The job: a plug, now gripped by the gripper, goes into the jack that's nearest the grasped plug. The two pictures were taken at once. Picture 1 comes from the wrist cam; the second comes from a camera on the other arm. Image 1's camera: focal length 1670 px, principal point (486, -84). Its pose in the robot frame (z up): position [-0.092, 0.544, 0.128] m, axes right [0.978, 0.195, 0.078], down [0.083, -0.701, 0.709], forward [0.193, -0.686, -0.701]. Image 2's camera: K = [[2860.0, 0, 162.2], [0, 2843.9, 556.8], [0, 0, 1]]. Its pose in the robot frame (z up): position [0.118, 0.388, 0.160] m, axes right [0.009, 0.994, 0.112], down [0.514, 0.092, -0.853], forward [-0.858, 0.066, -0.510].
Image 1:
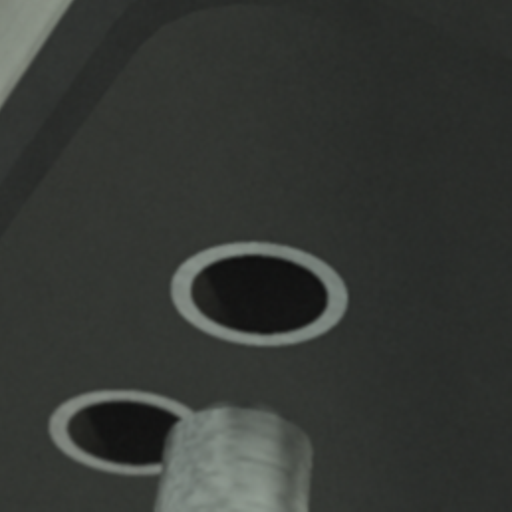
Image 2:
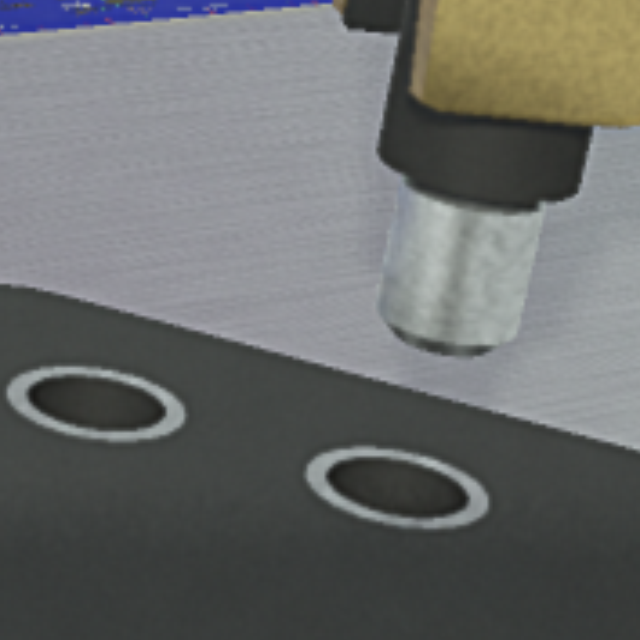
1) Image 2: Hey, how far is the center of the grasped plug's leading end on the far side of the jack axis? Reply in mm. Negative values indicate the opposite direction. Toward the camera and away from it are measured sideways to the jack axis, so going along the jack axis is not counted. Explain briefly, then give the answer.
Image 2: leading end at (441, 337), jack at (397, 487)
Image 1: leading end at (241, 428), jack at (259, 295)
Let g be the gap along the axis, d the offset away from image 2's camera, and s the offset to the right in image 2
s ≈ 1.1 mm
In image 2 it looks 12.2 mm out along the axis: 0.92 g + 0.4 d = 12.2
In image 1 it looks -0.1 mm across the axis (right is positive): -0.98 d + 0.21 s = -0.1
Solving: g = 13.1 mm, d = 0.3 mm
Final answer: 0.3
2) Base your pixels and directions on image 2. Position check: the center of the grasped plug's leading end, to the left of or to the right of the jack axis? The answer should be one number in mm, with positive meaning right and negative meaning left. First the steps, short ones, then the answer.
Leading end at (441, 337), jack at (397, 487)
Gap along the axis ≈ 13.1 mm
Pushed straight in, it lands at (411, 488)
Its miss has a component of 13.5 px right
Scale that way ≈ 12.55 px/mm
Offset = 13.5 / 12.55 = 1.1 mm
Final answer: 1.1
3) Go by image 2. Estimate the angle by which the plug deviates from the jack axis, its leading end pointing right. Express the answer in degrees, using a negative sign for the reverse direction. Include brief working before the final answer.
Leading end at (441, 337)
10 mm back along its center line: (467, 217)
If it were straight, that would be at (466, 217)
The difference has a component of 1.3 px right
At about 13.12 px/mm, that's 1.3 / 13.12 = 0.1 mm
Its tail end leans asin(0.1 / 10) = 1° that way, so its leading end points left
Final answer: -1
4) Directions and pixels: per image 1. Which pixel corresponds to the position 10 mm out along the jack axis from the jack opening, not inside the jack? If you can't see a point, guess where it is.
(246, 400)
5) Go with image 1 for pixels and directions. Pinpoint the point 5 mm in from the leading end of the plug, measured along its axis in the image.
(234, 487)
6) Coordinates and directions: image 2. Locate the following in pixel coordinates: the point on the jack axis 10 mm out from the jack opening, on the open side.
(420, 373)
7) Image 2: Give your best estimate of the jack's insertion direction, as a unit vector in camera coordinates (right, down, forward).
[-0.15, 0.89, 0.43]
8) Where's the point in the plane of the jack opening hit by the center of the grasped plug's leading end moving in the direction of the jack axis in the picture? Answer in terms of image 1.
(258, 287)
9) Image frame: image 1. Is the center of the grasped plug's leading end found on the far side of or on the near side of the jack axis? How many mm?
1.1 mm to the near side
